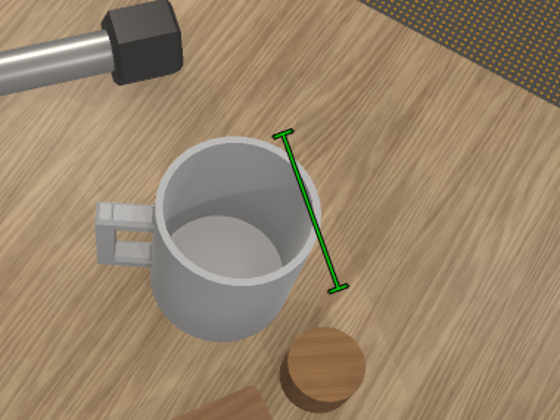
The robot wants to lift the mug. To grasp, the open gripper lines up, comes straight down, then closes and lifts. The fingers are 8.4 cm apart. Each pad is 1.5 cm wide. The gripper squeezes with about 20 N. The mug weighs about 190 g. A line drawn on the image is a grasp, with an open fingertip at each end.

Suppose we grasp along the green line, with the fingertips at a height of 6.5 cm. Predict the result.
A finger catches its edge, and pushes it aside.
